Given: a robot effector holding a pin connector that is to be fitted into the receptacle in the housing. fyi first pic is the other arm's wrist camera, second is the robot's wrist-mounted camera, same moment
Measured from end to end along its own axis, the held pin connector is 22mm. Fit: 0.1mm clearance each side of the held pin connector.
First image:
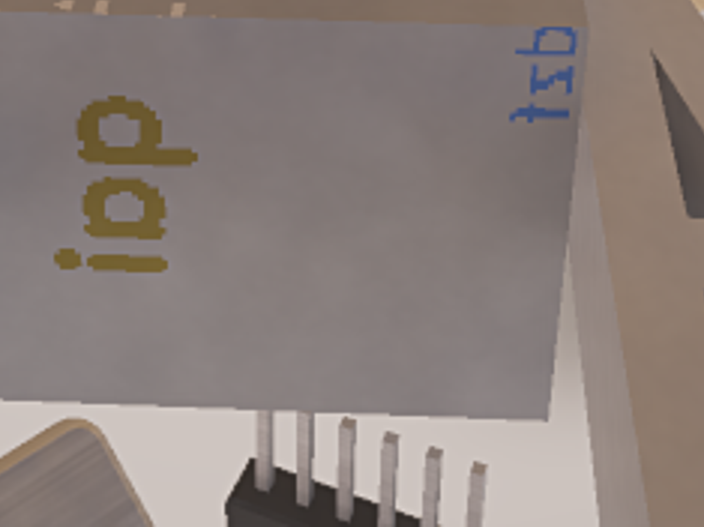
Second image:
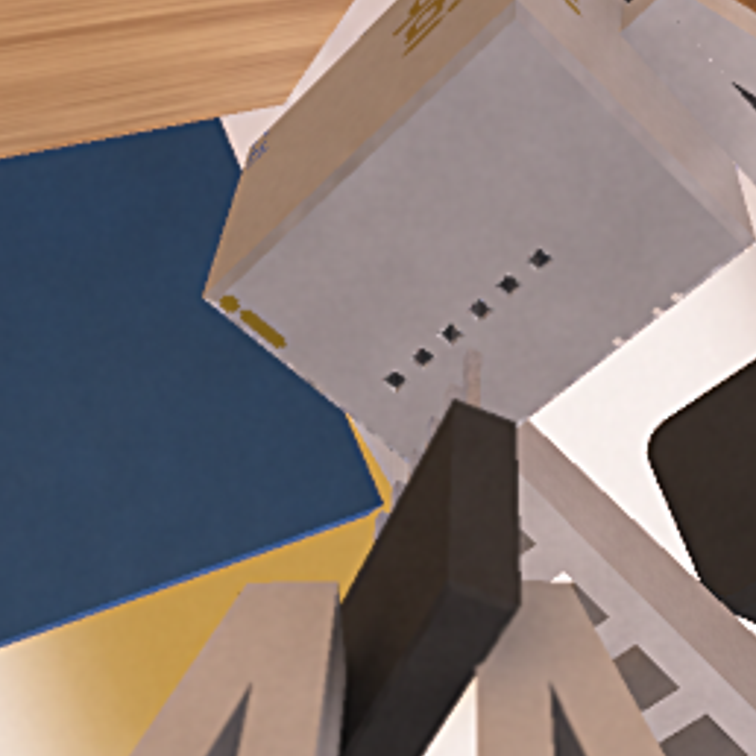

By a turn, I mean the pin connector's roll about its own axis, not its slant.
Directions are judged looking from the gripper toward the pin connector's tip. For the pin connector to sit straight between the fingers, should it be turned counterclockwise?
yes
